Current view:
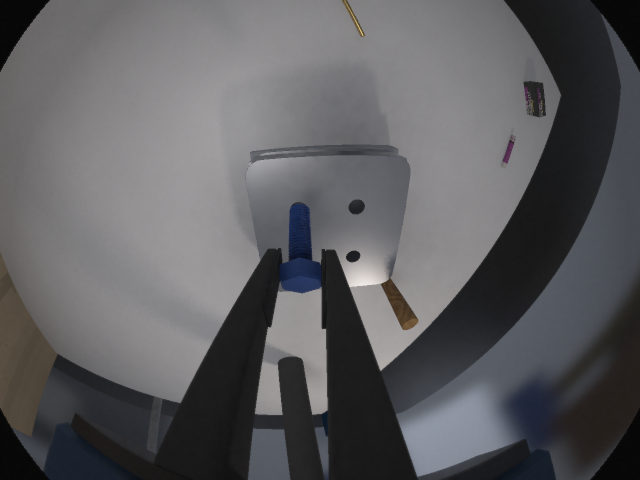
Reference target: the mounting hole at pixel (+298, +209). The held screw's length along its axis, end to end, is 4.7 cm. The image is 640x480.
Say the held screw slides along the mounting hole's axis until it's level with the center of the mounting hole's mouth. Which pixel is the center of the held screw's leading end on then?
(299, 189)

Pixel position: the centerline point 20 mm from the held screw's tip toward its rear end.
(300, 238)

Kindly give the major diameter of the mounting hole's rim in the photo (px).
17

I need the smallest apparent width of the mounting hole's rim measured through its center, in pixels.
15

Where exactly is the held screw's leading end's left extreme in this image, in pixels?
(289, 210)

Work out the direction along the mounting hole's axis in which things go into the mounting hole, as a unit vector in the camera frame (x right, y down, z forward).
[-0.09, -0.53, 0.84]

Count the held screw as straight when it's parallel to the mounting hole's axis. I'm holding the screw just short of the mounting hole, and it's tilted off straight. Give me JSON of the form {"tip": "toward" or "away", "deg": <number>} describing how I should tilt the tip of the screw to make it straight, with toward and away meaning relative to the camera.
{"tip": "away", "deg": 21}

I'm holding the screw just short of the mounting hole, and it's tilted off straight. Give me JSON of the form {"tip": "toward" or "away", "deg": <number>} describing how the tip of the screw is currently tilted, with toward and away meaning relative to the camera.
{"tip": "toward", "deg": 21}

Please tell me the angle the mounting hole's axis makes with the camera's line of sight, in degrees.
25

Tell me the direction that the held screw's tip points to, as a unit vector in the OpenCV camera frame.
[-0.07, -0.80, 0.60]

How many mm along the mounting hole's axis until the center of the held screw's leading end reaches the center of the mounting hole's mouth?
37 mm

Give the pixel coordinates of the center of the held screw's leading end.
(299, 210)

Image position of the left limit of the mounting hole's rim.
(290, 210)

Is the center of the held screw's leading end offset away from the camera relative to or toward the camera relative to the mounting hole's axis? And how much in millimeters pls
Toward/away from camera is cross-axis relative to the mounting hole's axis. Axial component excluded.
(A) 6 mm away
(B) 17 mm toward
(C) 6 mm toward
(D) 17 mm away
B

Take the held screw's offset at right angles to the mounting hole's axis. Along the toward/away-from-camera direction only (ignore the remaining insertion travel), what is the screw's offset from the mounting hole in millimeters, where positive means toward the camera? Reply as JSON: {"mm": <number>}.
{"mm": 17}

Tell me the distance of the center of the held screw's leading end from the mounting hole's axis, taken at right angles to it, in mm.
17
